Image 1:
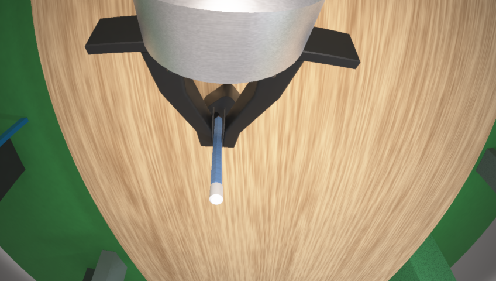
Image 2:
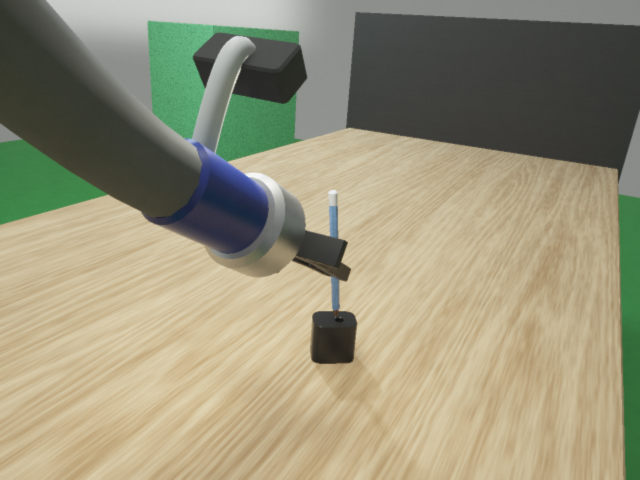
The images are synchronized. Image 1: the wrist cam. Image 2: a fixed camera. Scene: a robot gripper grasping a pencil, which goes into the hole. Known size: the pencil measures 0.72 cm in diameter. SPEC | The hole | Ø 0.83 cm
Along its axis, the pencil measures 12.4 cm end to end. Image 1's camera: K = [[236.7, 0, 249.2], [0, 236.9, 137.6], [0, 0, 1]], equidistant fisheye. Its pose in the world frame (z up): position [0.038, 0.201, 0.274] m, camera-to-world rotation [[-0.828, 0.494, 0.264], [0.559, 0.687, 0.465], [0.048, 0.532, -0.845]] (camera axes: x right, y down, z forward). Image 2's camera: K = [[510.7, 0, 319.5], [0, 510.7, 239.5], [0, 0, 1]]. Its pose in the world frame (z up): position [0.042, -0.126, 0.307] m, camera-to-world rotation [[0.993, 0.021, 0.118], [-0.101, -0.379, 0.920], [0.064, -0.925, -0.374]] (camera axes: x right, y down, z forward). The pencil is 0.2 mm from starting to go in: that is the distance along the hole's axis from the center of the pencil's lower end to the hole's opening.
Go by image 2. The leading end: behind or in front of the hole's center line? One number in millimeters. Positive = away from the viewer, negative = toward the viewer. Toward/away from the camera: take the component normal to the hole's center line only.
1.5

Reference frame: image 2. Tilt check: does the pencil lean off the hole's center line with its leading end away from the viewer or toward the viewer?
away

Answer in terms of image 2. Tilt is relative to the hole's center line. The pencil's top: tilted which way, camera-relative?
Toward the camera.

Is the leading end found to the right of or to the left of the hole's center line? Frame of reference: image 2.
left

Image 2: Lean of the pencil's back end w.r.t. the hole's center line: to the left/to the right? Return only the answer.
left

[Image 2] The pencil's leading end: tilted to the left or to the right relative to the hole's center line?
right
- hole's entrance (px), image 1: x=215, y=115
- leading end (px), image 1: x=218, y=115
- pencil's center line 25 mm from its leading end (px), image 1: x=218, y=125
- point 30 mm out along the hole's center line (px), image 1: x=212, y=131
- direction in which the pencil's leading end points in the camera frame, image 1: [-0.10, -0.44, 0.89]
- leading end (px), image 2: x=336, y=318
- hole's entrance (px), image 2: x=339, y=319
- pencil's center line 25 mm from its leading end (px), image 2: x=335, y=295
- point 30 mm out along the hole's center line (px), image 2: x=342, y=290
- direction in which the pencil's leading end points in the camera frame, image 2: [0.03, 0.90, 0.43]
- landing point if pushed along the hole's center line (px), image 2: x=336, y=318
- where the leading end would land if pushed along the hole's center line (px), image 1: x=218, y=115
